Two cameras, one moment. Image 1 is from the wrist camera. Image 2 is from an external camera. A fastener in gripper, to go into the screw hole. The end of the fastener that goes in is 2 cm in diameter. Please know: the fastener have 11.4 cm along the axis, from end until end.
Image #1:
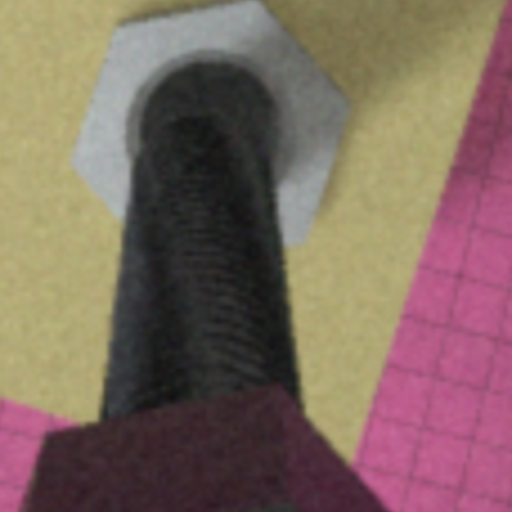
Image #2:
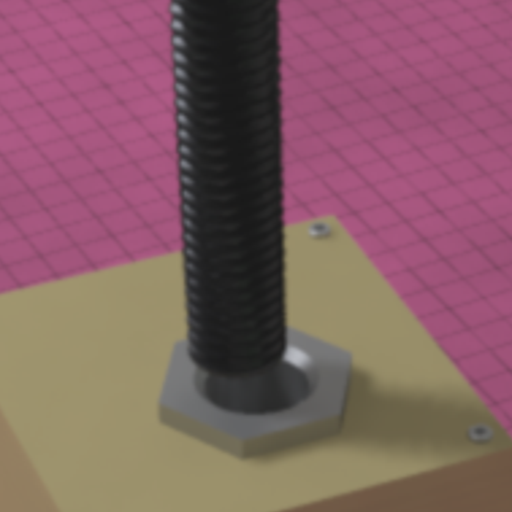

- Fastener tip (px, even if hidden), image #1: (202, 177)
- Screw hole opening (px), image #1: (210, 135)
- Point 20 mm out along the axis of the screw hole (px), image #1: (211, 183)
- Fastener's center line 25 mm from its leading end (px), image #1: (202, 247)
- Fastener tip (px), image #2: (237, 351)
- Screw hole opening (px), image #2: (256, 377)
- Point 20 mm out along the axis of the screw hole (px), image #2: (253, 293)
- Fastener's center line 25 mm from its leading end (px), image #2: (233, 243)
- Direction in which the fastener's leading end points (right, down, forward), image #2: [-0.01, 0.76, 0.65]
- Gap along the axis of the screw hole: 7.4 mm
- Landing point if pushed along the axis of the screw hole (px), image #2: (238, 381)
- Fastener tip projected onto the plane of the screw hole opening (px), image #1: (202, 160)
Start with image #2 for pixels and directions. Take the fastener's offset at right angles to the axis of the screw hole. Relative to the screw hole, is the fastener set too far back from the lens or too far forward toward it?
Too far forward toward the lens, 1.3 mm.
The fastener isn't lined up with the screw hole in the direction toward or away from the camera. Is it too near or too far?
Too near
